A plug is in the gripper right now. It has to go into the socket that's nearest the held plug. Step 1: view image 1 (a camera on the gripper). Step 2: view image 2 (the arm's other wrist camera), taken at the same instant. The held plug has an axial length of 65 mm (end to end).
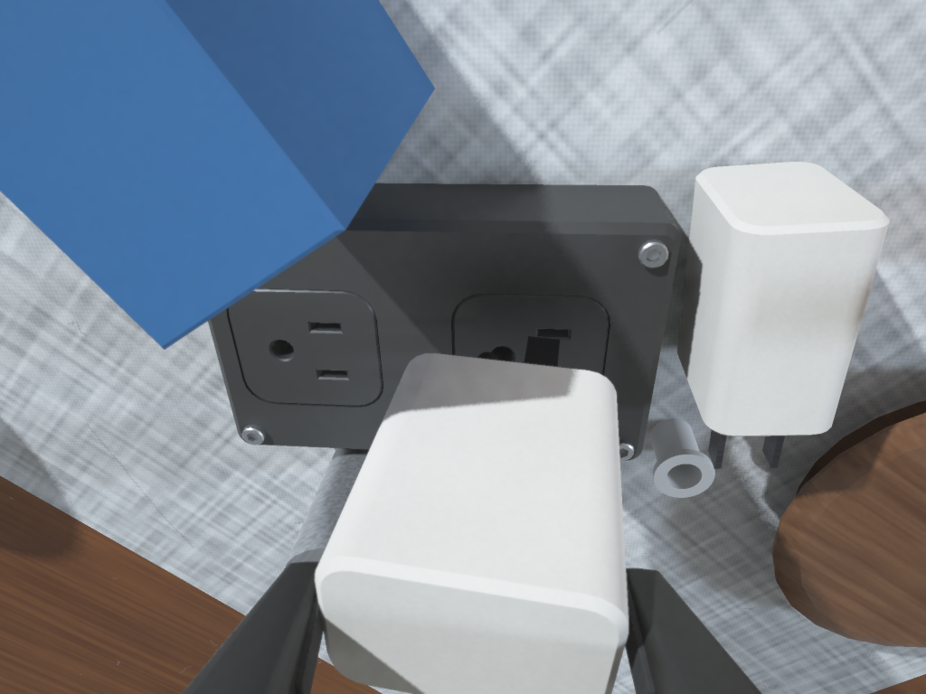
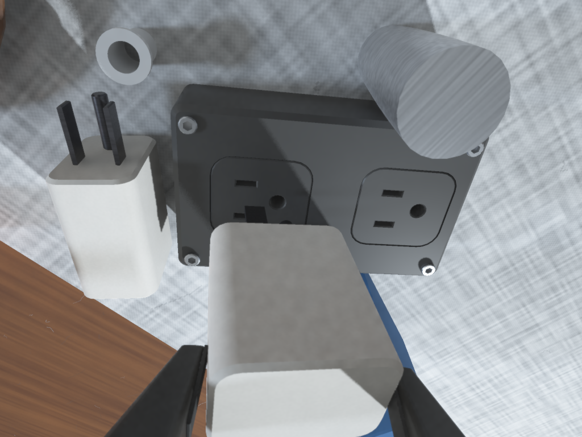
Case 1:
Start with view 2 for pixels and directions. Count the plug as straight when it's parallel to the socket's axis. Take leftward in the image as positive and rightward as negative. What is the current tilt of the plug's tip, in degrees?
5°
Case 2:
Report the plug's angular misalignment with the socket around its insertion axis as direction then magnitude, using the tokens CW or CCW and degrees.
CW 2
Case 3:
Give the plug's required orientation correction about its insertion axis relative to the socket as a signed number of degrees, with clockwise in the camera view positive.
-2°
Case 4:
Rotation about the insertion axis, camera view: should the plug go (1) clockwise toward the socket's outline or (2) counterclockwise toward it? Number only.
2
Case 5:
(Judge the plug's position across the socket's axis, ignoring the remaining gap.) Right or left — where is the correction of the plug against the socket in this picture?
Left
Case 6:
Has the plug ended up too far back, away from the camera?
Yes
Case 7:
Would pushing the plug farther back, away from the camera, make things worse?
Yes
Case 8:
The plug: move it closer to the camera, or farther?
Closer
